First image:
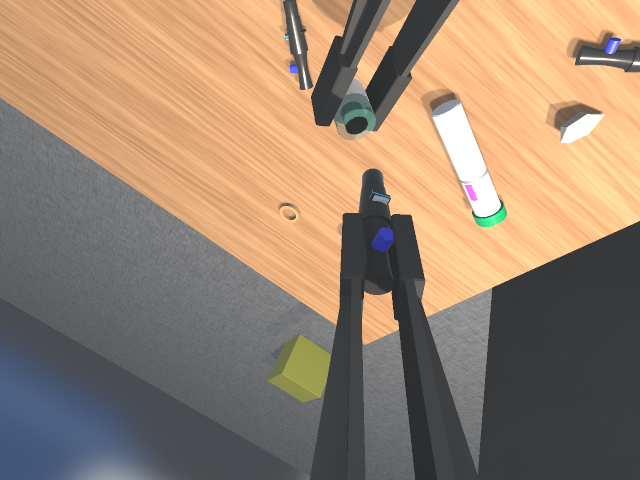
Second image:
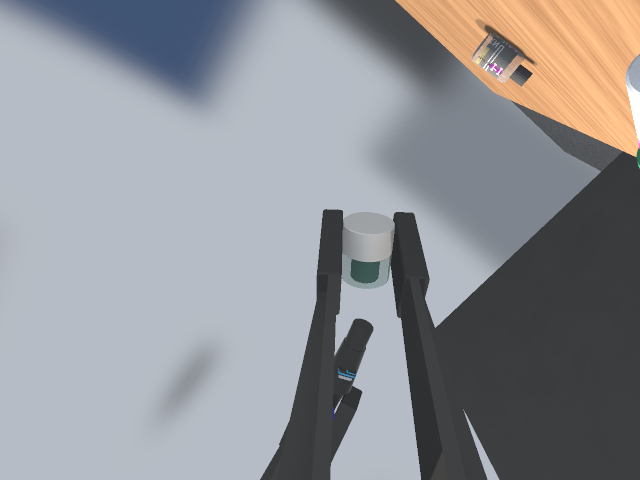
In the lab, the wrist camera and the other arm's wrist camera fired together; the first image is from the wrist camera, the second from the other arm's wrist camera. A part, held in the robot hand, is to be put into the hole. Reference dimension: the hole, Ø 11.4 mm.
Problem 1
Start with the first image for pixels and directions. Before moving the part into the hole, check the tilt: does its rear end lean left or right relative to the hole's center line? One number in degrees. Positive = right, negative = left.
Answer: -10
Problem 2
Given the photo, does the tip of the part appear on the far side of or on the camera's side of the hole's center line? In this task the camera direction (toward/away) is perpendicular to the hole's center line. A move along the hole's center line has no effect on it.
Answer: Far side
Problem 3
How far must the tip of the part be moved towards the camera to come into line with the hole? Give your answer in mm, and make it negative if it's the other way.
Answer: 4.7
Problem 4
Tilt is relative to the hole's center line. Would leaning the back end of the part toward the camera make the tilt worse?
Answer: Yes
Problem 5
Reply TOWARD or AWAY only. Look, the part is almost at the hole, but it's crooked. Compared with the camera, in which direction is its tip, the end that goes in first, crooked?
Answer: AWAY
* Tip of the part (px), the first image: (372, 176)
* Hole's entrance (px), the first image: (356, 125)
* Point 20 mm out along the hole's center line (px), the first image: (367, 154)
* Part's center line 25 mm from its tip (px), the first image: (374, 211)
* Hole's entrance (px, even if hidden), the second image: (364, 275)
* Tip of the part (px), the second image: (363, 324)
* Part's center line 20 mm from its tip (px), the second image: (348, 358)
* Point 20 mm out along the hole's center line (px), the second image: (361, 313)
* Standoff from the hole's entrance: 29.7 mm
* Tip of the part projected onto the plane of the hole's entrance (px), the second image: (368, 269)
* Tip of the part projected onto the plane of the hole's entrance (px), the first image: (357, 132)
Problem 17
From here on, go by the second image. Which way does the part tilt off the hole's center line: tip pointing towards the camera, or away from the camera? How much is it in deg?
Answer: 11° away
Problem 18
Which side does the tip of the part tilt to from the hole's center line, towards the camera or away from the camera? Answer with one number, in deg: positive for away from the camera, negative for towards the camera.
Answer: 11
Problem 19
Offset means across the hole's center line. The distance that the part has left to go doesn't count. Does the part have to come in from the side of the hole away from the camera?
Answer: Yes
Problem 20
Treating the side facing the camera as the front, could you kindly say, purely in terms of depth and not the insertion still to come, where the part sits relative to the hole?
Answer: Behind it
